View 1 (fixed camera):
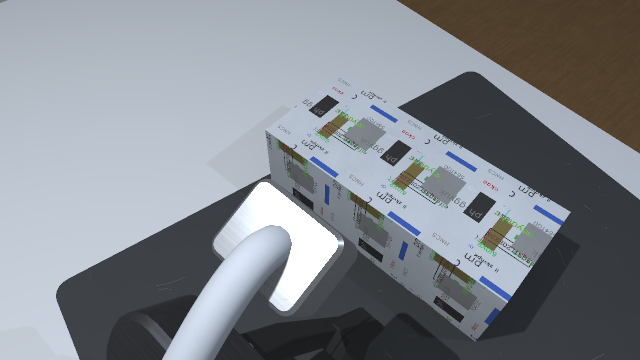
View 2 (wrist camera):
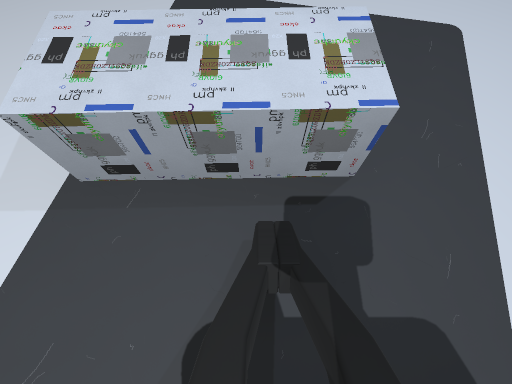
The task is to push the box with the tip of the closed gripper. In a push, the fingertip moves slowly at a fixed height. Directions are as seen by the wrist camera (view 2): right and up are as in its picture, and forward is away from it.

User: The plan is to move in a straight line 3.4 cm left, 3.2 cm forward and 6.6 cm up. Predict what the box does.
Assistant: It slides along with almost no turn.
